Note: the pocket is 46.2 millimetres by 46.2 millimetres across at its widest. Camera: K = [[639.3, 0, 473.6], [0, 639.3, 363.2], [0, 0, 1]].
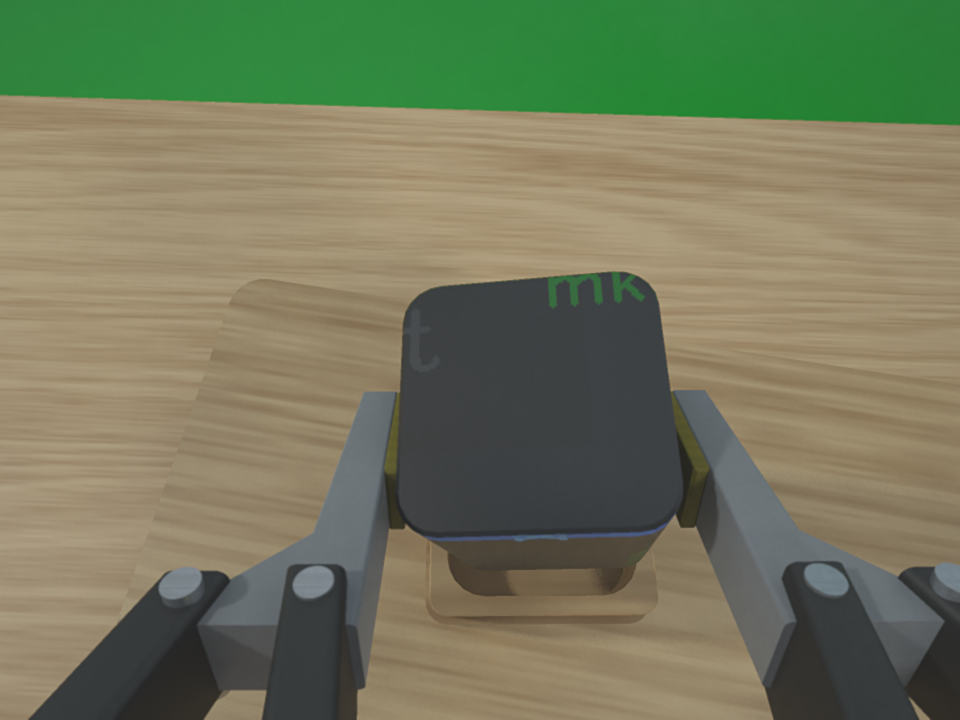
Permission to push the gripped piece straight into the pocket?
Not yet. Tilt the gripped piece's upper end 9° right, pivoting on its bottom. Then push it straight in.
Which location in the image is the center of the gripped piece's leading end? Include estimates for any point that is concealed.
[548, 474]
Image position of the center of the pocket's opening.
[539, 498]
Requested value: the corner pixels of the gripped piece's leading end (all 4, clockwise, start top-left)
[462, 396], [629, 387], [648, 564], [461, 568]
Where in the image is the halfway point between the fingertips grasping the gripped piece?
[533, 419]
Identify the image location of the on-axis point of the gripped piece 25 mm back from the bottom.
[541, 443]
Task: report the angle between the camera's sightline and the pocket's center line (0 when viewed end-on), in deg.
12
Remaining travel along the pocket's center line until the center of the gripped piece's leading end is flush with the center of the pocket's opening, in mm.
Hard to tell from nearly end-on: probably 13 to 30 mm. A look from the side would help.
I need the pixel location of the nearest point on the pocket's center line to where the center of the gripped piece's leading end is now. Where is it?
[549, 480]
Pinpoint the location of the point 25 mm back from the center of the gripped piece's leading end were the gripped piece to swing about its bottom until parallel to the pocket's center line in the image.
[563, 445]
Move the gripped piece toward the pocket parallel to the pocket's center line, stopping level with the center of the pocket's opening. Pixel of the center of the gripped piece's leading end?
[539, 492]
